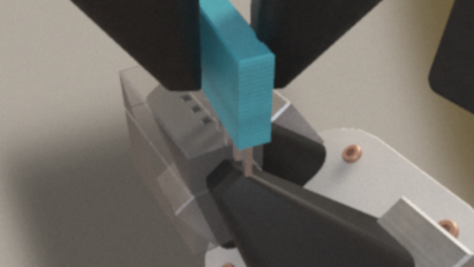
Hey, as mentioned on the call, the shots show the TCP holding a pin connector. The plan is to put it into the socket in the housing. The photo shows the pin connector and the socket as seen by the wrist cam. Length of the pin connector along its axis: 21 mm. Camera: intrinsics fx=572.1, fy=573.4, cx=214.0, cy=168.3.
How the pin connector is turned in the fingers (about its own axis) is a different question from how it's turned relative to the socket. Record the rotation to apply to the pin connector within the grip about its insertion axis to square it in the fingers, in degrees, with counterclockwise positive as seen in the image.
-19.0°
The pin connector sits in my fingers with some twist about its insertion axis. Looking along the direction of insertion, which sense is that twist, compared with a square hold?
Counterclockwise
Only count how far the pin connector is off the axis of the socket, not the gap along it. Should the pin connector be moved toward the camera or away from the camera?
away from the camera
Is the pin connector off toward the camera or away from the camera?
toward the camera
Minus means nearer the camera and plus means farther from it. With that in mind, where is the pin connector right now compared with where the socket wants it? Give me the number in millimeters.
-12.8 mm
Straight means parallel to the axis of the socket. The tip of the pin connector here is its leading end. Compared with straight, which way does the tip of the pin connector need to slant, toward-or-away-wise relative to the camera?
Toward the camera
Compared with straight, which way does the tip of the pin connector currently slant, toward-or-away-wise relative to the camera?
Away from the camera
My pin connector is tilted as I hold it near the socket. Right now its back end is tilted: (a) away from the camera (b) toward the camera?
b
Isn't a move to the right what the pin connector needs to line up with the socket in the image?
No
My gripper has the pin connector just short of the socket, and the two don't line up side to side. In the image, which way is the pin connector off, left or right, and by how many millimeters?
Right, 6.5 mm
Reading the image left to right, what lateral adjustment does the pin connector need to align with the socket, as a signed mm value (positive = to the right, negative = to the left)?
-6.5 mm
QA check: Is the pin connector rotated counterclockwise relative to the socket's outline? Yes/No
No
